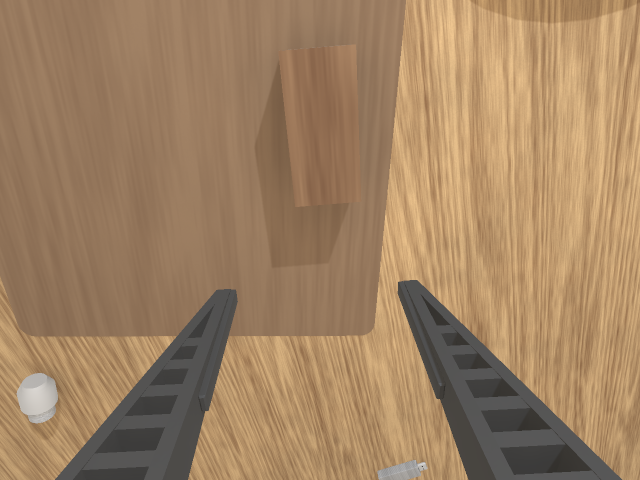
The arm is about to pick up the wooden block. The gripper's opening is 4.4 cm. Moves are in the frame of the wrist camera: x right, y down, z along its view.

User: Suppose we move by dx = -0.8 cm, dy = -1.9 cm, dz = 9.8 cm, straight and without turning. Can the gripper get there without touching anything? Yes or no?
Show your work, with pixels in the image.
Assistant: Path of the gripper's tip: (317, 291) to (303, 229)
Height above the table: 13.7 cm to 4.0 cm
Nothing is in the way.
Answer: Yes

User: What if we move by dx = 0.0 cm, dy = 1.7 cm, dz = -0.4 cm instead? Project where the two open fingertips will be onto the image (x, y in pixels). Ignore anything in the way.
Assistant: (234, 360) and (400, 352)
